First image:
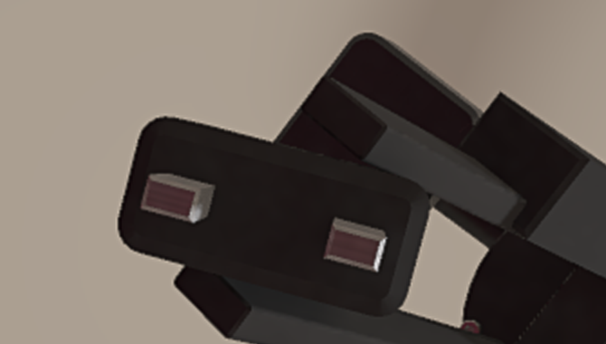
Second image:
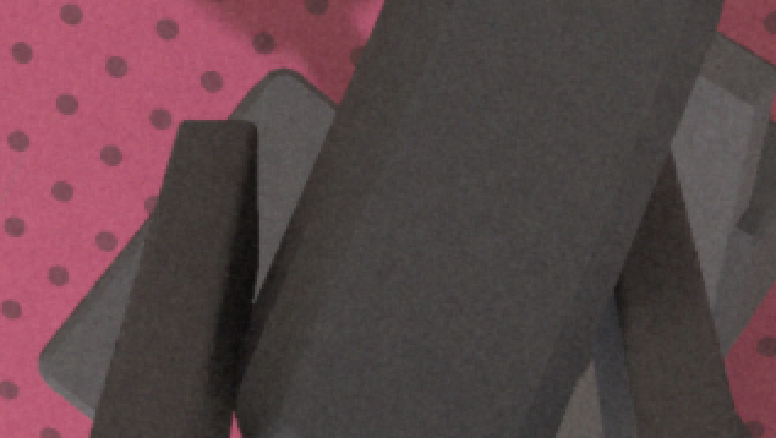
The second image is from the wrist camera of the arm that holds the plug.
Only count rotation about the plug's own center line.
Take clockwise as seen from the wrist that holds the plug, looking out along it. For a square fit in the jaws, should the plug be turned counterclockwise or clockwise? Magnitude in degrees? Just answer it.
Counterclockwise, 21.8°

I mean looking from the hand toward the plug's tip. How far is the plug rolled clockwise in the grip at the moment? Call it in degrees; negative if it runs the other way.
+21.8

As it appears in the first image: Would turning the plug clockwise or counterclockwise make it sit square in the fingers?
Clockwise
